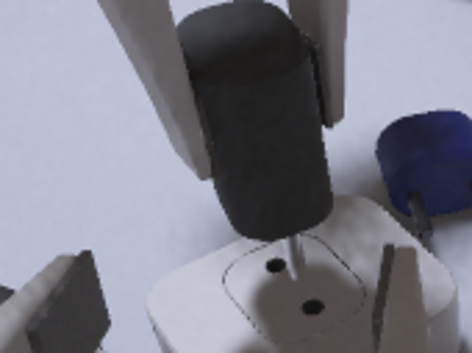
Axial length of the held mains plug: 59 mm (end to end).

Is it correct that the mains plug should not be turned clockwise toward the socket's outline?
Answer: Yes

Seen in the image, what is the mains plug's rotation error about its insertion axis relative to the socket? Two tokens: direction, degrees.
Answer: clockwise 10

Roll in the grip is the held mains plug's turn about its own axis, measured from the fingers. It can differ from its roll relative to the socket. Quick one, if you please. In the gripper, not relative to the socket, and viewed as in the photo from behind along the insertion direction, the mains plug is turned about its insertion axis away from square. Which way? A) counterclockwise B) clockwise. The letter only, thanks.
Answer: B

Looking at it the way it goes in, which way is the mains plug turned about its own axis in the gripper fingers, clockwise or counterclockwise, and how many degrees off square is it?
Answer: 10° clockwise
